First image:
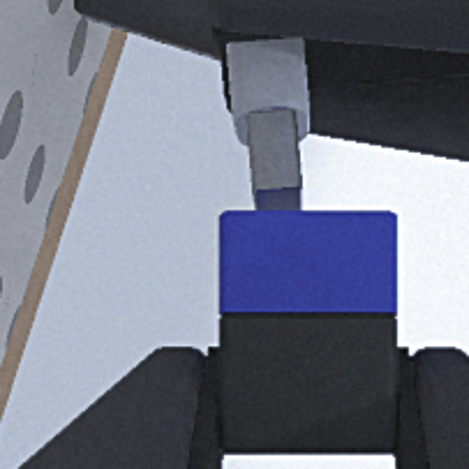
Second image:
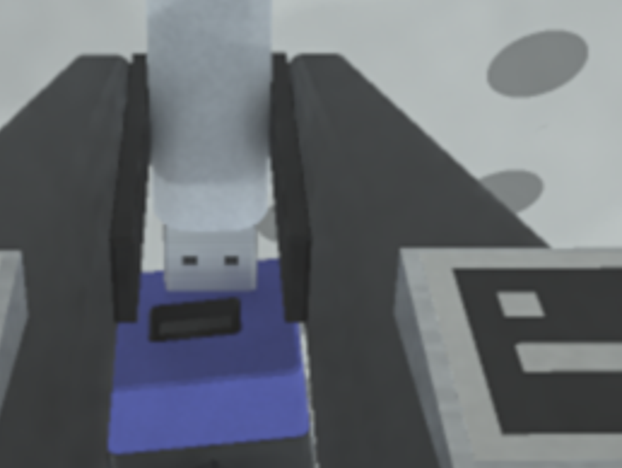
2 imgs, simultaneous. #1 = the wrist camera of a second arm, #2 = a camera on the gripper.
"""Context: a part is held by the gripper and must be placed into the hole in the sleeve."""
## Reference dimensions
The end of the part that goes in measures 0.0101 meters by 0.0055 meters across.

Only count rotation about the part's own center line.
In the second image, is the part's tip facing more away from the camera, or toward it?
Away
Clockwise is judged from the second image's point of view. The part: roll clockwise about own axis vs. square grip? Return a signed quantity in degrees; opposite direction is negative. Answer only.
0
